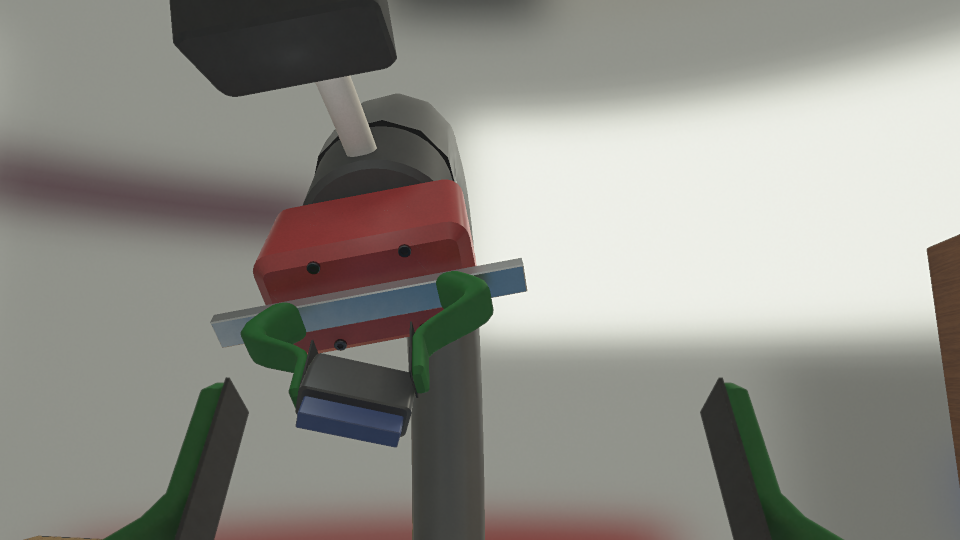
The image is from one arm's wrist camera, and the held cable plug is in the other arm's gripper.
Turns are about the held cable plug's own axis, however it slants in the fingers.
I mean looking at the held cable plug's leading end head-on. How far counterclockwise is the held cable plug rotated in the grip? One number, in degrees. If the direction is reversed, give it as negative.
-24.6
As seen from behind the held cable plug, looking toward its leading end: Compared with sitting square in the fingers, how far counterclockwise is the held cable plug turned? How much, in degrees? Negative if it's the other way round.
+24.6
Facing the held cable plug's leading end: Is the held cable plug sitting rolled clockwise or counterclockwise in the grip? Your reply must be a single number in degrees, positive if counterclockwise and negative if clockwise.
-24.6
